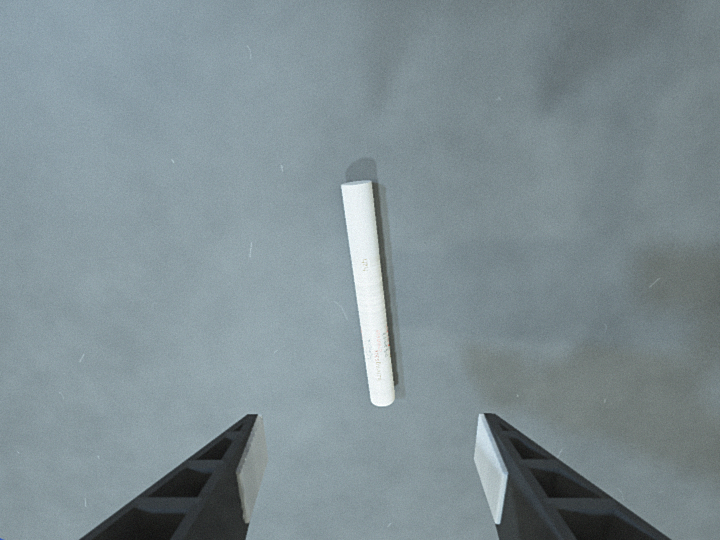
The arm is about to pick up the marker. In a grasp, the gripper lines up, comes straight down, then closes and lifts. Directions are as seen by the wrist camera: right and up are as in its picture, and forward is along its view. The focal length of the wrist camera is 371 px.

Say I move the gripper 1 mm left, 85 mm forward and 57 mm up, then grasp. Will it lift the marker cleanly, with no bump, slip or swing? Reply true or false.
false

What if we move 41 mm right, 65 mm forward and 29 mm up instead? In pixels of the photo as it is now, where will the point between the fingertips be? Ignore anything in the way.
(454, 312)

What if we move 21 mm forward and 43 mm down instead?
(368, 532)

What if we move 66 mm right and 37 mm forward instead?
(536, 394)

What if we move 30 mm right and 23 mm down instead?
(475, 517)
